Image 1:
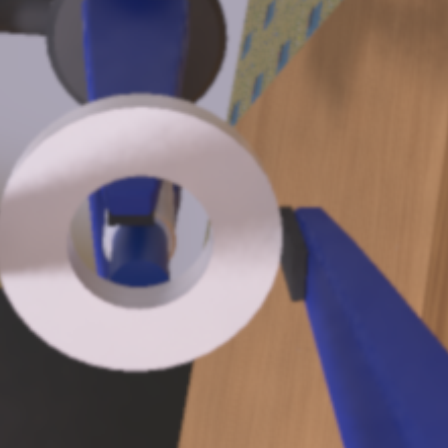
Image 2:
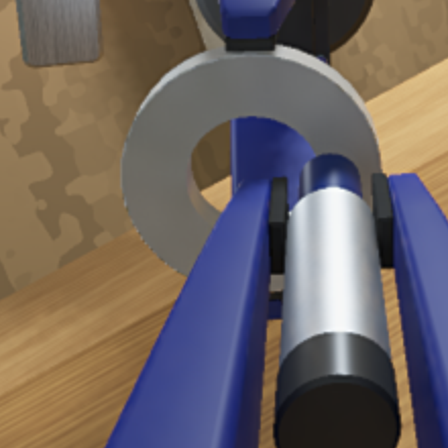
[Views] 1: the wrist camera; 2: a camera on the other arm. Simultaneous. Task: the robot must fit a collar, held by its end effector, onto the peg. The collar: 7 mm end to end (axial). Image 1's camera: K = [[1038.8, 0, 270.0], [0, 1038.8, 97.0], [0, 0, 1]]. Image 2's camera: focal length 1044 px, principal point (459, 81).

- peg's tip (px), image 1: (139, 288)
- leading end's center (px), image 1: (140, 224)
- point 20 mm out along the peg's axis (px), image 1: (138, 351)
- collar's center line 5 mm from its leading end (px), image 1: (140, 237)
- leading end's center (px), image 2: (253, 178)
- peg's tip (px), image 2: (329, 181)
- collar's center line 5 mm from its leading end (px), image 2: (255, 167)
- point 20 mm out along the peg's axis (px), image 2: (328, 139)
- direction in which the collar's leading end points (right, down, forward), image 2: [0.13, 0.29, -0.95]
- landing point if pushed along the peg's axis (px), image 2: (252, 185)
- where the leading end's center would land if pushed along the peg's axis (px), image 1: (140, 217)

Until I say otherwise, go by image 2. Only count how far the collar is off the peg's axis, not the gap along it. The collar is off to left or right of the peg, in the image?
Left

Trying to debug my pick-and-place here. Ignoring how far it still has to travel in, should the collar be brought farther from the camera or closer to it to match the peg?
Closer

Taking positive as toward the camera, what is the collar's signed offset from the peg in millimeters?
-1.3 mm
